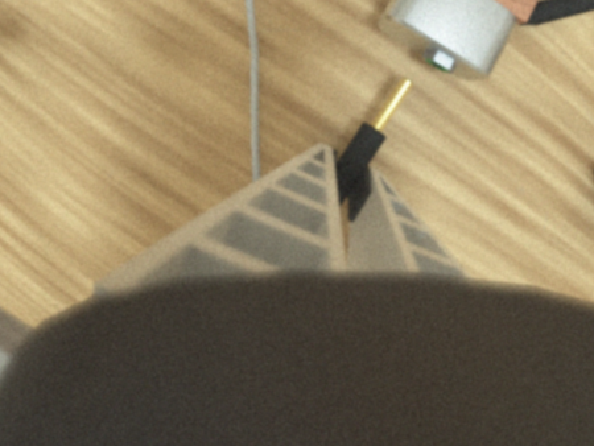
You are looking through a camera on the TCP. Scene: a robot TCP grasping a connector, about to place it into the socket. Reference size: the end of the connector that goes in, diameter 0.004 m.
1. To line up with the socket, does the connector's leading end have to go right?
yes
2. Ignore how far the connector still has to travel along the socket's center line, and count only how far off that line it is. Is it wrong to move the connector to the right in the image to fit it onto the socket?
No
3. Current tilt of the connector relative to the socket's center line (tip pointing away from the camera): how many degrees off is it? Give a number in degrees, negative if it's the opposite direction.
-4
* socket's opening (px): [437, 65]
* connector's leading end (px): [409, 79]
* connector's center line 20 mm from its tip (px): [371, 134]
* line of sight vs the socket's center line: 78°
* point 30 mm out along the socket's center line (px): [388, 152]
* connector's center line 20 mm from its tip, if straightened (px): [376, 138]
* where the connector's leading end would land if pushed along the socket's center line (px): [421, 56]
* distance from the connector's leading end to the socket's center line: 5.4 mm
